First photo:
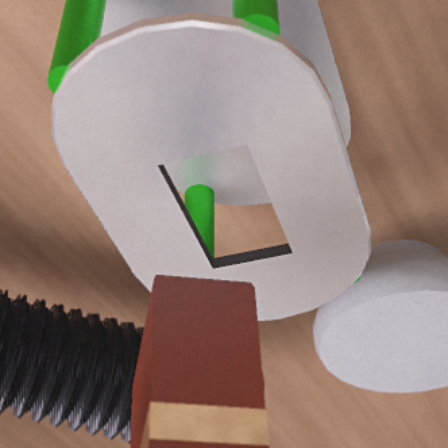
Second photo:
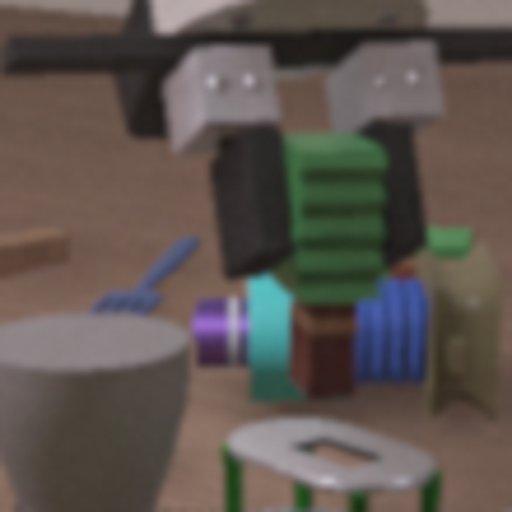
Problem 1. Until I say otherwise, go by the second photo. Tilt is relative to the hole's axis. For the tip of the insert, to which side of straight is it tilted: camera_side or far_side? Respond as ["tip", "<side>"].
["tip", "camera_side"]
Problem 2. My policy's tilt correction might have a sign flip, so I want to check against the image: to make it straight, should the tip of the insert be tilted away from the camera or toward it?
The tip should be tilted away from the camera.
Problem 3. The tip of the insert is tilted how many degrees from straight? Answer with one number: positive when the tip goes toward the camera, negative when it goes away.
+2°
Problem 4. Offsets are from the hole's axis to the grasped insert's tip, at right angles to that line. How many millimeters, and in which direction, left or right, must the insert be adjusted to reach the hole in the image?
3 mm, right
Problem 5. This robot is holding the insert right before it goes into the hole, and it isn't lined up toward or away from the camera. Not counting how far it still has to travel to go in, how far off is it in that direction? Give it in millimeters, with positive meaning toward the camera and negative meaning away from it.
+3 mm
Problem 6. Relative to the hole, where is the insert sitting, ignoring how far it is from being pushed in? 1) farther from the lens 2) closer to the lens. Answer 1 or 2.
2
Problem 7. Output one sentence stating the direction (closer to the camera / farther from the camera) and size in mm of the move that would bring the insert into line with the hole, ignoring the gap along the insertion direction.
Move it 3 mm farther from the camera.
